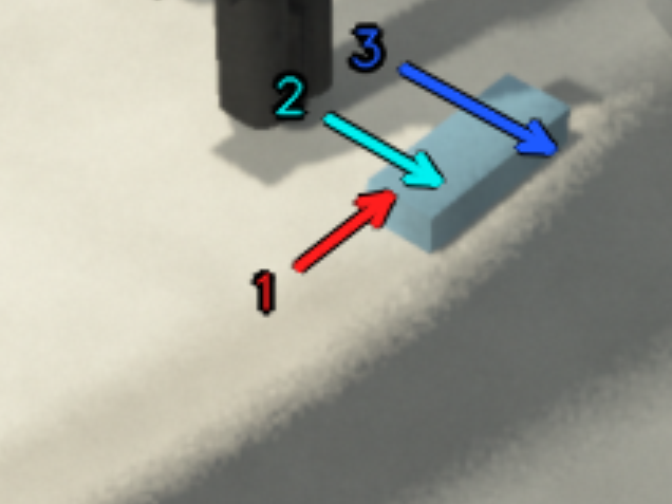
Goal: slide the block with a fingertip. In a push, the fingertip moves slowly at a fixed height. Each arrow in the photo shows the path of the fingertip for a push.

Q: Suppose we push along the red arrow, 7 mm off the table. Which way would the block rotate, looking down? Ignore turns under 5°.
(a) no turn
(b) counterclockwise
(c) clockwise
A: a
